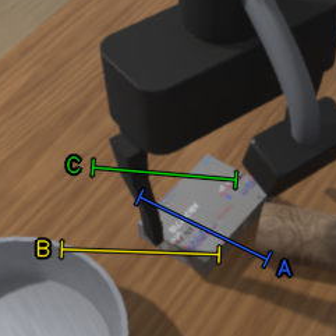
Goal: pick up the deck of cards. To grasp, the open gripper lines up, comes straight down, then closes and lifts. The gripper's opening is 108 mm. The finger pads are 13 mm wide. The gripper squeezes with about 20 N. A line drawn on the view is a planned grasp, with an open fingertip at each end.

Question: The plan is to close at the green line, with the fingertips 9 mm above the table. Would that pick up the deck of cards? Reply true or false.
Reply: false
